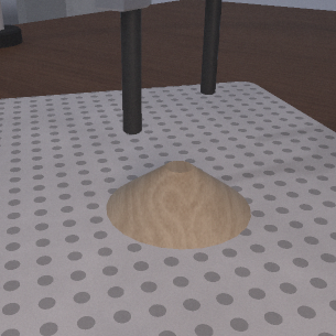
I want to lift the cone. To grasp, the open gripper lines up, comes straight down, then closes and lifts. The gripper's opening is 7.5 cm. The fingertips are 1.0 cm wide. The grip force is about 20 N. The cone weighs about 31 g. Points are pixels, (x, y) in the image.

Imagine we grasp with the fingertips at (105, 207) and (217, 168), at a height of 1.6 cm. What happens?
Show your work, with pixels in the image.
Way in: clear.
The fingers overlap it by 0.9 cm from their tips.
They meet a corner or a slope.
That's too steep for friction to hold.
Answer: It slips out of the fingers as they lift.
